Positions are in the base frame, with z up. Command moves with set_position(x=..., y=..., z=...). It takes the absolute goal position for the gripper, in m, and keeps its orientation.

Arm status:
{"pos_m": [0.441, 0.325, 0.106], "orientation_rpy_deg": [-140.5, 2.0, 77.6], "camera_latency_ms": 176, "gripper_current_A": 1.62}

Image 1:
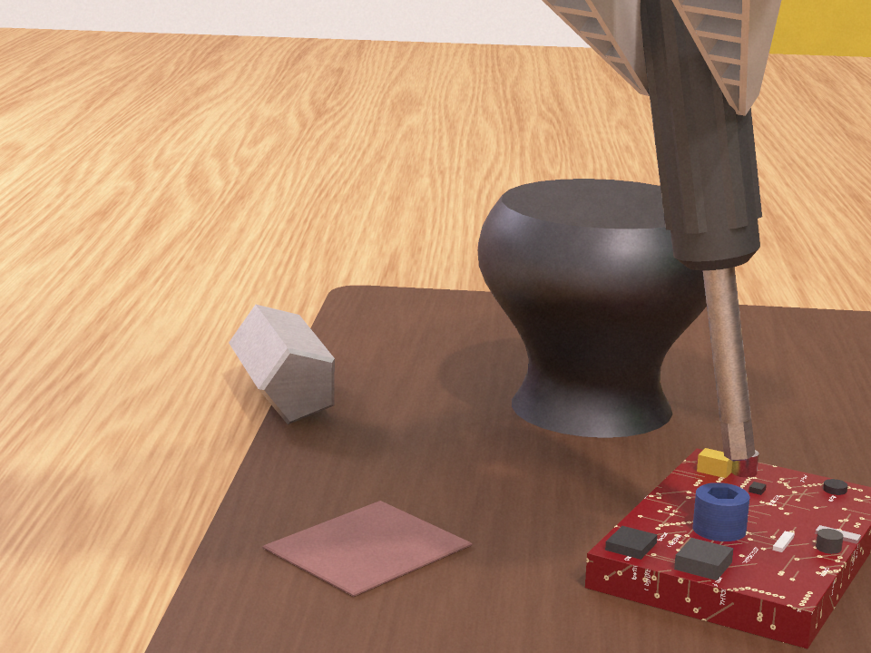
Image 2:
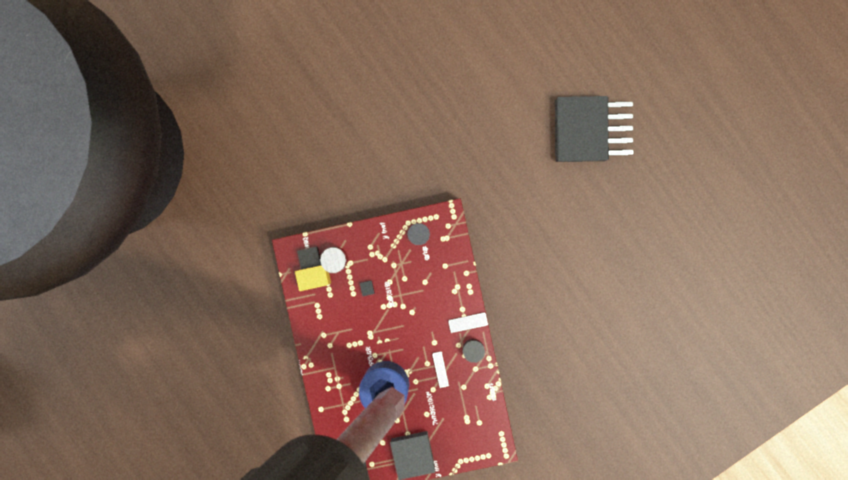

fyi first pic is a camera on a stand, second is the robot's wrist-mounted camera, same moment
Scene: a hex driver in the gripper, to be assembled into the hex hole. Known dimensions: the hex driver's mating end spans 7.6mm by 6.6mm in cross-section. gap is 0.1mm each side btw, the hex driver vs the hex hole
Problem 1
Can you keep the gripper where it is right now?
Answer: set_position(x=0.441, y=0.325, z=0.106)
